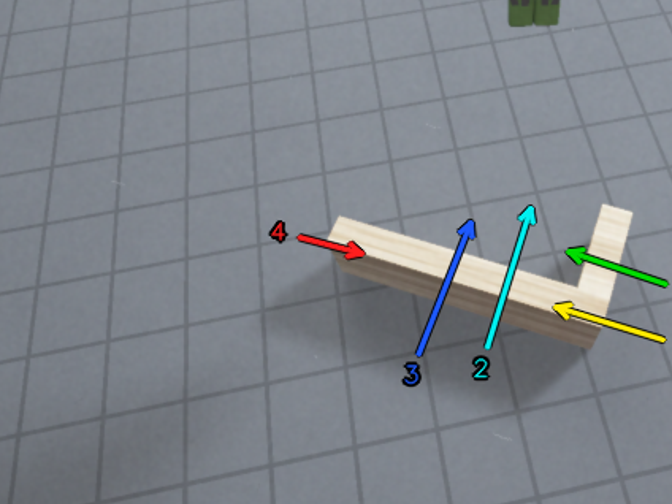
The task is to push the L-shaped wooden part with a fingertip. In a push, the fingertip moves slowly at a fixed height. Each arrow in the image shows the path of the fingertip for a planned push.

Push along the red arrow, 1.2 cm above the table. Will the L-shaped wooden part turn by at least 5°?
No.
